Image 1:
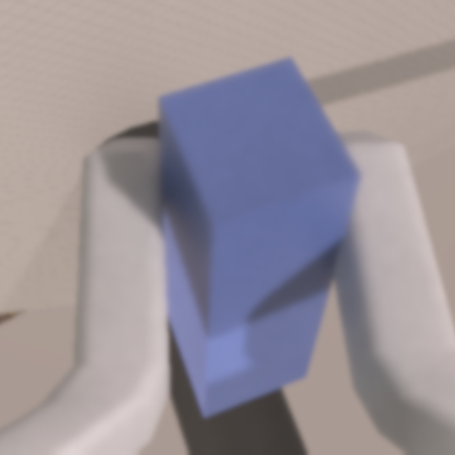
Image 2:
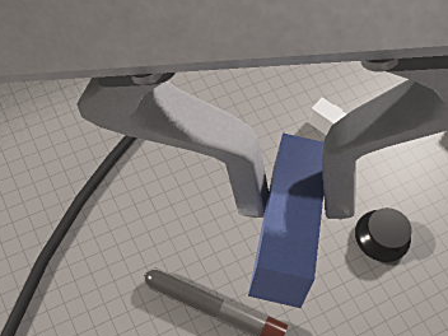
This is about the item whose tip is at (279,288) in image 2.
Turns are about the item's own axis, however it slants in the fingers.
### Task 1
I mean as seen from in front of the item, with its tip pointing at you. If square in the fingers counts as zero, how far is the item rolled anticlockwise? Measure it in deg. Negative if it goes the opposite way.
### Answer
-18

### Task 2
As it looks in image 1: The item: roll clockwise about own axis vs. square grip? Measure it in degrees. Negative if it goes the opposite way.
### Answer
-18

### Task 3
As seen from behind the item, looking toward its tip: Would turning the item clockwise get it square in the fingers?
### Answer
yes

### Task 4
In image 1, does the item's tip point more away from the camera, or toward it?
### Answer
away
